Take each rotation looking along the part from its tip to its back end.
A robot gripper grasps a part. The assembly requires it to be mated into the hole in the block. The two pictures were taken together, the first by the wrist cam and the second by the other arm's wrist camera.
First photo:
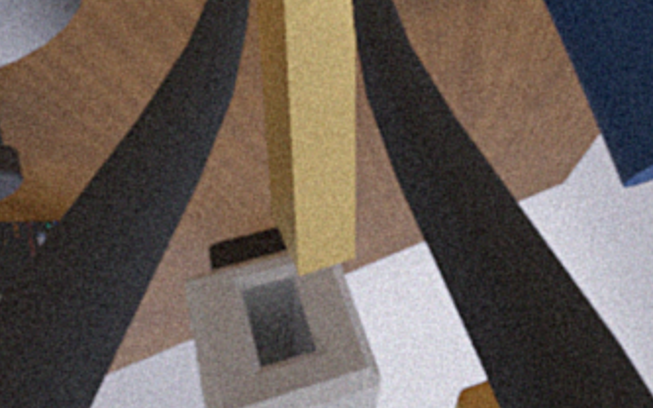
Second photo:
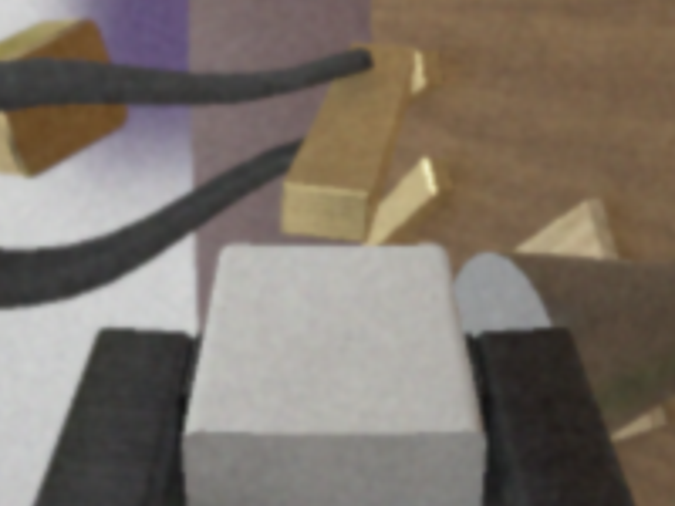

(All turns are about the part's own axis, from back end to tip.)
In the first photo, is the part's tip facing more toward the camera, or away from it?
away
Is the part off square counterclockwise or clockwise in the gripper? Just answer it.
clockwise
